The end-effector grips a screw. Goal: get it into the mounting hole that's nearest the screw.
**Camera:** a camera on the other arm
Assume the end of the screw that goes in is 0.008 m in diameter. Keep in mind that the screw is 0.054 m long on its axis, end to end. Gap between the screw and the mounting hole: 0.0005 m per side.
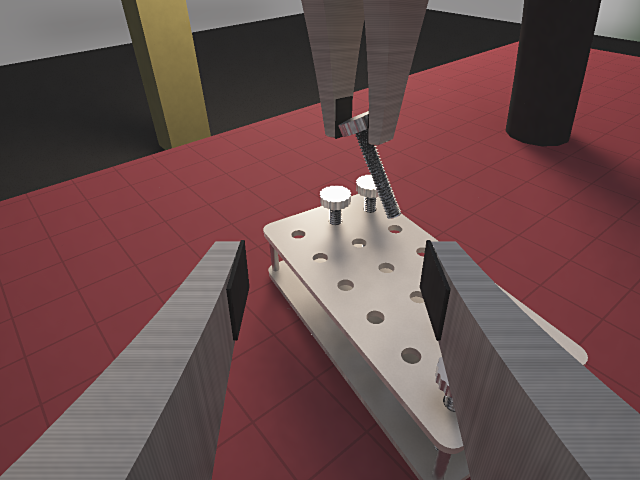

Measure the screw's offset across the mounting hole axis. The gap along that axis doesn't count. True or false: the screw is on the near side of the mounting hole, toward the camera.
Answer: False
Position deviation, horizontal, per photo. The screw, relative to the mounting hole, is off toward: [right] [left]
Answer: Right
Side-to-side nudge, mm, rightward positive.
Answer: -1.7 mm
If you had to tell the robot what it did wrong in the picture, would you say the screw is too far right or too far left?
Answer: I'd say it's too far right.
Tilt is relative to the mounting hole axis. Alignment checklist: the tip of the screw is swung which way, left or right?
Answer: right
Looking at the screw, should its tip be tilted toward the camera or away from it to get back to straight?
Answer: away
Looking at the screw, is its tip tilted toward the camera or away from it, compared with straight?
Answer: toward
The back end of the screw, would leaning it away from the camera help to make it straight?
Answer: No
